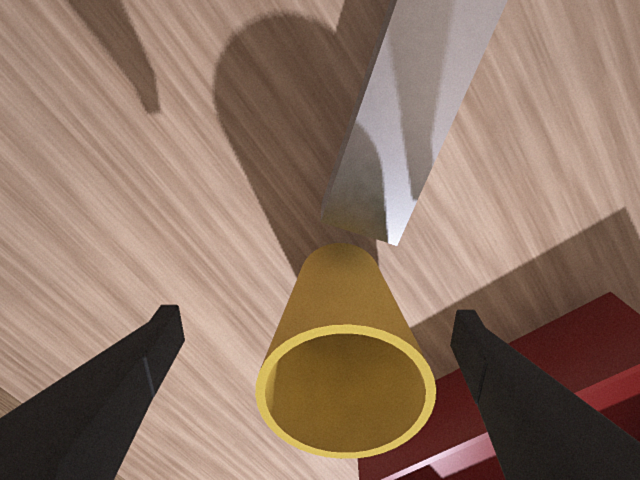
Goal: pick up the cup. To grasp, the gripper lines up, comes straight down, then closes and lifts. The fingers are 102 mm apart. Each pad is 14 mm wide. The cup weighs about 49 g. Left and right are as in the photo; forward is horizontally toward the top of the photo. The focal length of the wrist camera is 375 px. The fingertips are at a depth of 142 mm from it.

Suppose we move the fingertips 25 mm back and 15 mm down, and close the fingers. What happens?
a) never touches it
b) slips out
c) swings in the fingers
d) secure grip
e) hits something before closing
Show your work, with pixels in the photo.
Open fingertips: [204, 348] and [434, 352]
Their height above the table: 54 mm
Way in: clear.
The fingers overlap it by 31 mm from their tips.
Width at the pads: 63 mm
Once gripped, the pads press on it about 5° from head-on.
Weight: about 49 g
Center of mass: [341, 323], 5 mm horizontally from the middle of where it's gripped
The pads can hold that.
Answer: d
